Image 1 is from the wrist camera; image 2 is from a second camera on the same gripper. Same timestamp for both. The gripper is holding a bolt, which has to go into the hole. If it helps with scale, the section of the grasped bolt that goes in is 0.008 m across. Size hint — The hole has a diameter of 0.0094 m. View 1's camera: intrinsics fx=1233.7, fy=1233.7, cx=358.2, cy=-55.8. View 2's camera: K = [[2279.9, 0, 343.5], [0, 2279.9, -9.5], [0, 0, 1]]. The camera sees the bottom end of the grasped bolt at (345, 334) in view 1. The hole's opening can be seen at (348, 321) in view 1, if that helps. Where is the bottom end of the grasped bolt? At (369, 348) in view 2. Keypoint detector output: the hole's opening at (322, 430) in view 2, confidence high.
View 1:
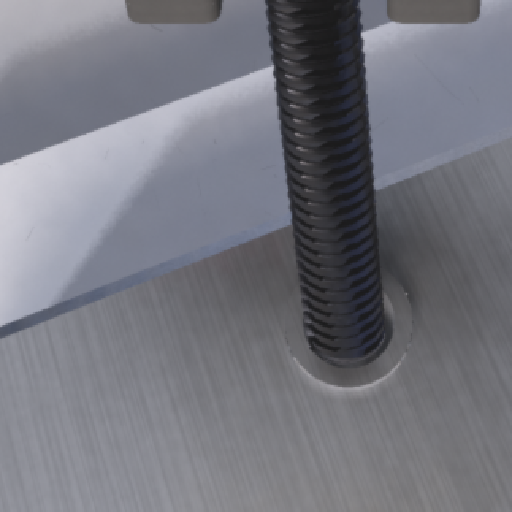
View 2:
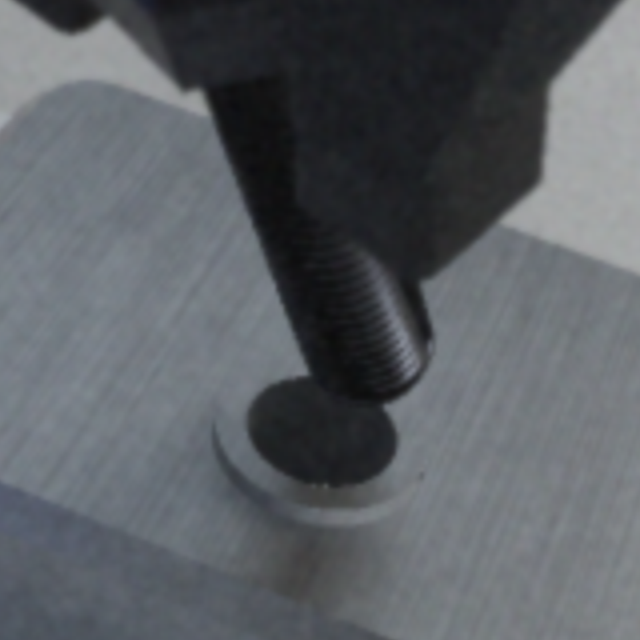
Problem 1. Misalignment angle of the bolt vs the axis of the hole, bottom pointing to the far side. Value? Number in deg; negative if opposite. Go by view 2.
+28
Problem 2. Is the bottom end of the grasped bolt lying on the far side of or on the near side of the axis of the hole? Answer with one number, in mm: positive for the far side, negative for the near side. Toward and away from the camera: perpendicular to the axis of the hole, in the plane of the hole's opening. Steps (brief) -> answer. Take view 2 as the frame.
View 2: bottom at (369, 348), hole at (322, 430)
View 1: bottom at (345, 334), hole at (348, 321)
Let g be the gap along the axis, d the offset away from view 2's camera, and s the offset to the right in view 2
s ≈ 1.6 mm
In view 2 it looks 5.3 mm out along the axis: 0.73 g + 0.68 d - 0.01 s = 5.3
In view 1 it looks -1.3 mm out along the axis: 0.24 g - 0.83 d - 0.5 s = -1.3
Solving: g = 5.3 mm, d = 2.1 mm
Final answer: +2.1
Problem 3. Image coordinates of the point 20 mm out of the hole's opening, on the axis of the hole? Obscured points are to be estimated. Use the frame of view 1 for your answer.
(347, 264)
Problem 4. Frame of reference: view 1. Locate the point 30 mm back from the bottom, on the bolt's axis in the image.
(320, 80)
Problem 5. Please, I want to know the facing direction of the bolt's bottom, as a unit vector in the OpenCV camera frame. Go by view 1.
[0.07, 0.88, 0.48]
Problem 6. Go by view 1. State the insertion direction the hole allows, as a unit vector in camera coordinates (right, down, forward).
[0.00, 0.51, 0.86]
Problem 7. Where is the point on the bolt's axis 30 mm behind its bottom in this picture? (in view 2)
(293, 110)
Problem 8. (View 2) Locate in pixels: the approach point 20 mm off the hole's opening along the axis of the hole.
(383, 171)
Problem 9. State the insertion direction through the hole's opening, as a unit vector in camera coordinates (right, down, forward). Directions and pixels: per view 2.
[-0.18, 0.83, 0.54]
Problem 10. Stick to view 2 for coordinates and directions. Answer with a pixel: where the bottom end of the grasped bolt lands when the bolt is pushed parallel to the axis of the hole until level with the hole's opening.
(353, 413)
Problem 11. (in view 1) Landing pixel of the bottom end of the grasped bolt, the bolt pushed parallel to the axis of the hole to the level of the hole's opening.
(346, 347)
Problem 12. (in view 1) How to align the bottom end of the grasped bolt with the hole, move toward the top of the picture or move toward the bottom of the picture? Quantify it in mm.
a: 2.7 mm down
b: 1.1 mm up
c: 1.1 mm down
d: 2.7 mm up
d
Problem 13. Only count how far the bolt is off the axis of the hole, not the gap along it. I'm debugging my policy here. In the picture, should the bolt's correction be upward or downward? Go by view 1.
Upward
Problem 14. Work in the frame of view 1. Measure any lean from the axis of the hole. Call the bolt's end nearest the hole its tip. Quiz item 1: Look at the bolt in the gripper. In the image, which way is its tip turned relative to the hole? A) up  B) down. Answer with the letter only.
B
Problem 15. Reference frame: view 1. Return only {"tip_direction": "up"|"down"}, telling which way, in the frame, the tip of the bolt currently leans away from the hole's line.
{"tip_direction": "down"}
